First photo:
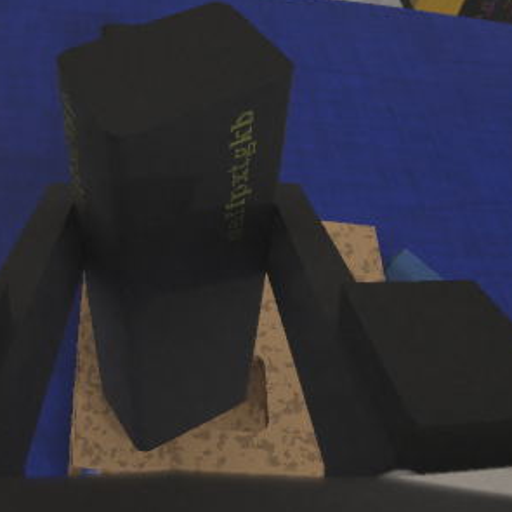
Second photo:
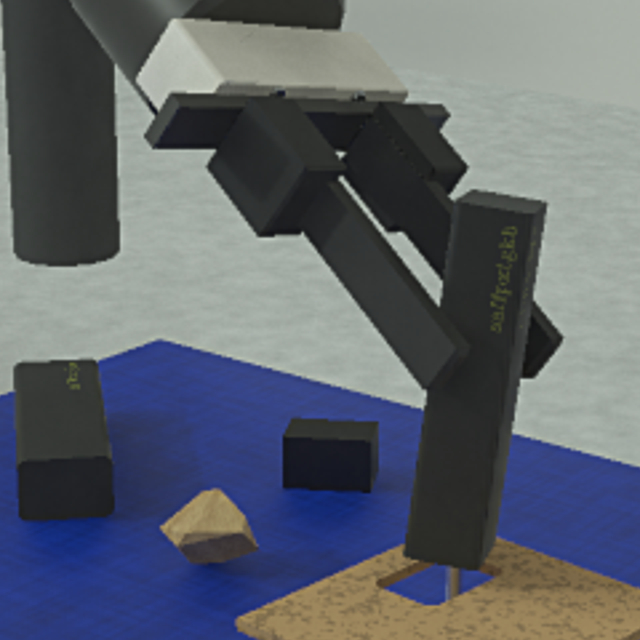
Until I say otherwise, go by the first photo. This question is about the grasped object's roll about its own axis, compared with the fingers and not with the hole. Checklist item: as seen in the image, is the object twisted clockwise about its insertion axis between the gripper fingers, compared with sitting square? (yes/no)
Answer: No

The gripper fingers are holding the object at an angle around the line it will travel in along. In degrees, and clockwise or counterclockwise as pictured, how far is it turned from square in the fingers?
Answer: 30 degrees, counterclockwise

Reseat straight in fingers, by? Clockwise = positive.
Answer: +30°

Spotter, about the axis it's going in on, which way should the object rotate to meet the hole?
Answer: Clockwise

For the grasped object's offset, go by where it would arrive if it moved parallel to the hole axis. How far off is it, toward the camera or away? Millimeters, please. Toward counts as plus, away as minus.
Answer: +6.8 mm

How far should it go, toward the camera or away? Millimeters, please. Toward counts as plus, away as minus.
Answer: -6.8 mm

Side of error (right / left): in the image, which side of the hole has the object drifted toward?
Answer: Left

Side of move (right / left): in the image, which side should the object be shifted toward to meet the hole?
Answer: Right

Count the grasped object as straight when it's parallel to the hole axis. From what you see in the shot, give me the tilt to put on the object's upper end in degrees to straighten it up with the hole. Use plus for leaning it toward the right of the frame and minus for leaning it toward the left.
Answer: 9°

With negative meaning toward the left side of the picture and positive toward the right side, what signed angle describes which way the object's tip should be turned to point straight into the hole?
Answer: -9°

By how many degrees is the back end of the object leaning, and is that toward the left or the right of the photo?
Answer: 9°, toward the left.
